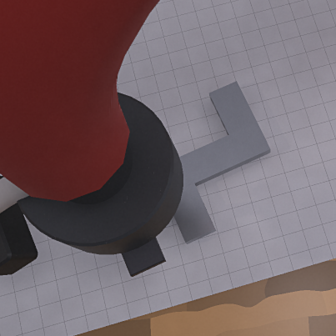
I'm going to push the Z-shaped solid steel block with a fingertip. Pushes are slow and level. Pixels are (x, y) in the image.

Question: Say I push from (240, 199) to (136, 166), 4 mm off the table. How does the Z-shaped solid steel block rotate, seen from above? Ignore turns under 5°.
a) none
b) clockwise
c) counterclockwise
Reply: b
